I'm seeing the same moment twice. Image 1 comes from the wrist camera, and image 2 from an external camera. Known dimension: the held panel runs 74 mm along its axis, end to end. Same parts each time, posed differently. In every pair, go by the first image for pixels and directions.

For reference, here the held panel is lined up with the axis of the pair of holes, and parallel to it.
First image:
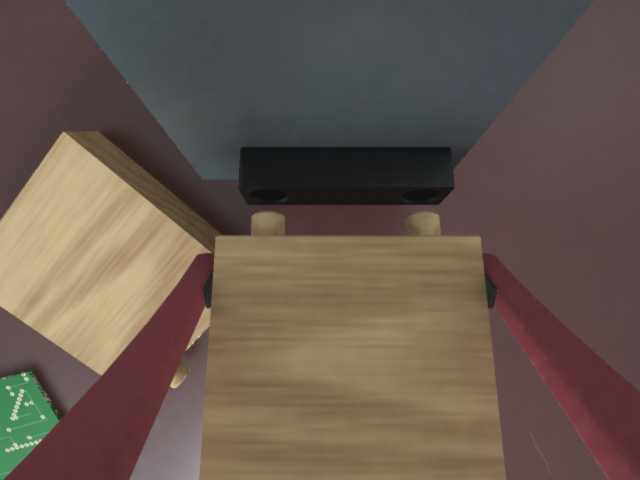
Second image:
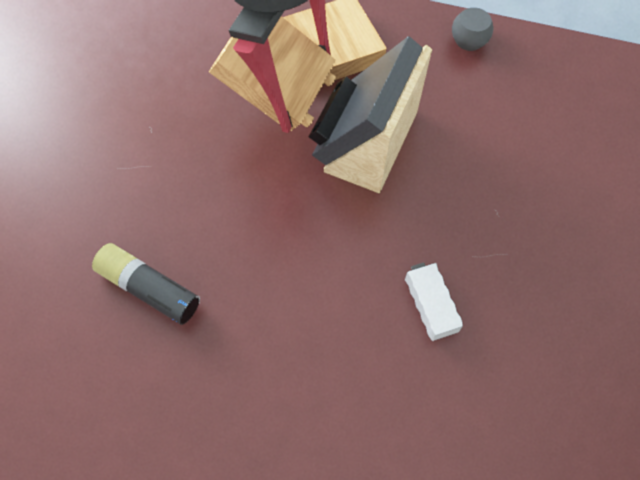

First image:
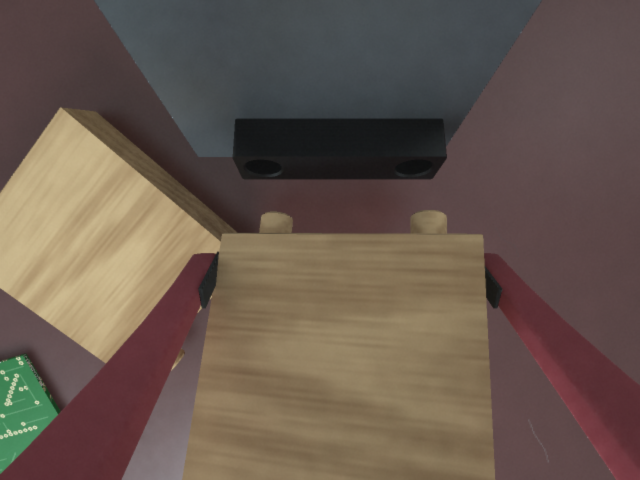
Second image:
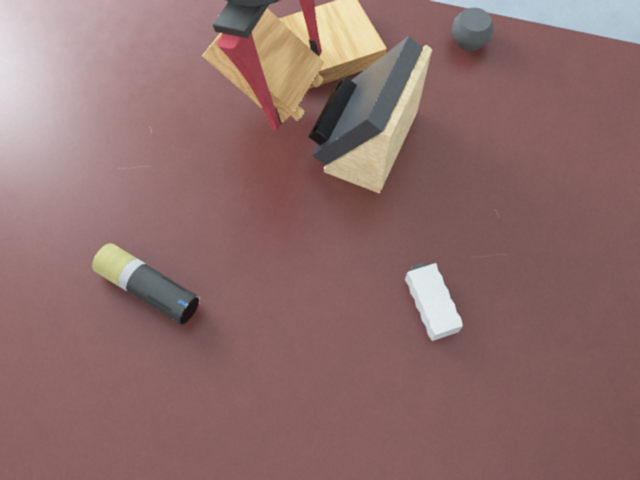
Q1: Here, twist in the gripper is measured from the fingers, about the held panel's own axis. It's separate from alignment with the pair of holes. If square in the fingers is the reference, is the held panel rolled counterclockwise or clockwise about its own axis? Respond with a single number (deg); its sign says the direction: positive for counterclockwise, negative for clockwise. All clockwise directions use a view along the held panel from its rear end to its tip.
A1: 13.1
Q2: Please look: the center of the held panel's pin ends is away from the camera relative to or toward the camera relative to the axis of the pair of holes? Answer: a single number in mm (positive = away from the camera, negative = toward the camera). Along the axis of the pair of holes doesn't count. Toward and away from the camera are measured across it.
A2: 2.0
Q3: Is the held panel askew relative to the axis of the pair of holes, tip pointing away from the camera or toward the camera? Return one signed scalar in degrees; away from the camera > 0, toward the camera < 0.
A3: 2.2
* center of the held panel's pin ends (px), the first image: [349, 215]
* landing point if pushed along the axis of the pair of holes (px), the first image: [348, 171]

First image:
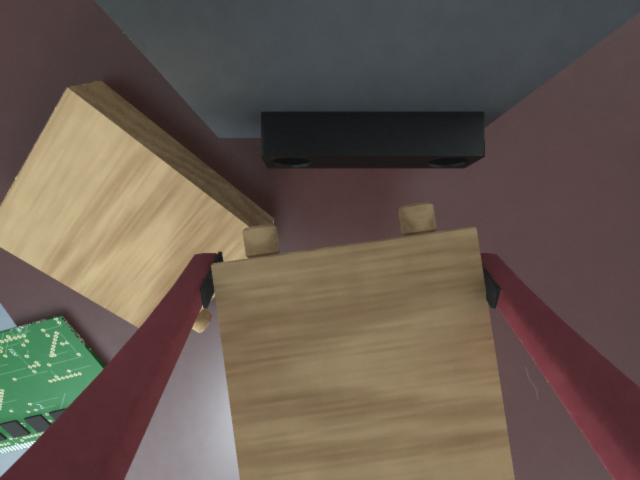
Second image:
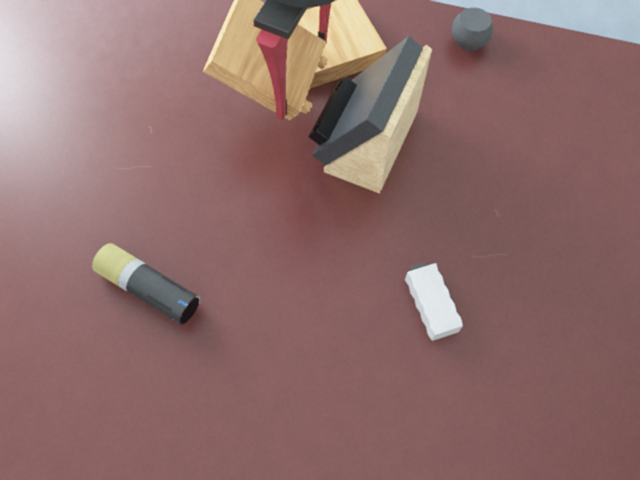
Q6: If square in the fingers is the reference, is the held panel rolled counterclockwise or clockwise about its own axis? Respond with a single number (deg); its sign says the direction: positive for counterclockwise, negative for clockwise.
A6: 0.0
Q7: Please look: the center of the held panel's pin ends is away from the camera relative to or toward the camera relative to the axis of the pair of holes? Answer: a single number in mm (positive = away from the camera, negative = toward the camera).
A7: -1.0
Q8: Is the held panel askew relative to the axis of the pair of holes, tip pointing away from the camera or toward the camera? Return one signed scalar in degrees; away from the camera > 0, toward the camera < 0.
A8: -1.0
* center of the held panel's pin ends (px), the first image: [337, 215]
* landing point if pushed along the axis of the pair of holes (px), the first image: [337, 162]
